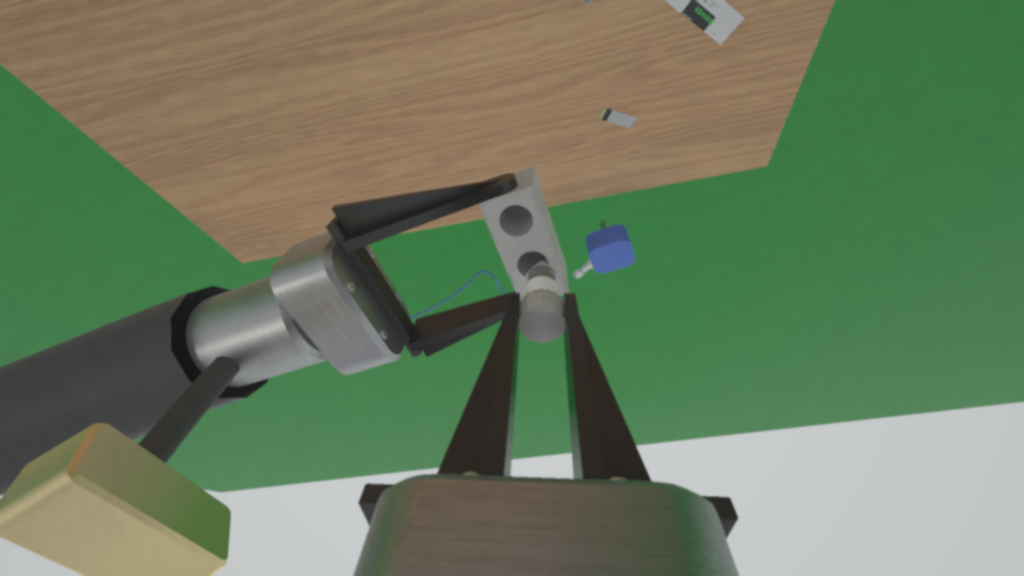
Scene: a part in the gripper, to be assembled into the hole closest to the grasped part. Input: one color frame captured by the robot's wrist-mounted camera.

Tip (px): (541, 264)
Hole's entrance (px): (532, 265)
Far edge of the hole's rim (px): (532, 278)
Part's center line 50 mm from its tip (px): (541, 324)
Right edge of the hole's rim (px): (548, 265)
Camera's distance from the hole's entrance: 21.0 cm
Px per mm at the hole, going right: 1.9
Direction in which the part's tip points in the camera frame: [0.05, -0.56, 0.83]
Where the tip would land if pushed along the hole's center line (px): (541, 263)

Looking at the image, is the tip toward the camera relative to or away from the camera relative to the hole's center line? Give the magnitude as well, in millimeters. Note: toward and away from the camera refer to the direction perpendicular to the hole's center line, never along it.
Toward, 0.8 mm

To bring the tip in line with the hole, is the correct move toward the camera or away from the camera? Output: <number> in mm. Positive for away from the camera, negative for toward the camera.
0.8

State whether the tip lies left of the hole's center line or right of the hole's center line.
Right
